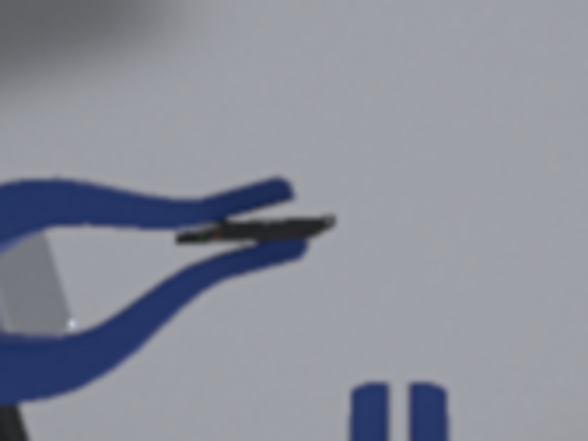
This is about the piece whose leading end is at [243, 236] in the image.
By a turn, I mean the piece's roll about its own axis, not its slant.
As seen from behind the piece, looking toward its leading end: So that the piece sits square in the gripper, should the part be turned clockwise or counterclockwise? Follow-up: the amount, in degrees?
Clockwise, 13°

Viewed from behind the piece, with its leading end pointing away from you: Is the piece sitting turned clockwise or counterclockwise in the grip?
Counterclockwise
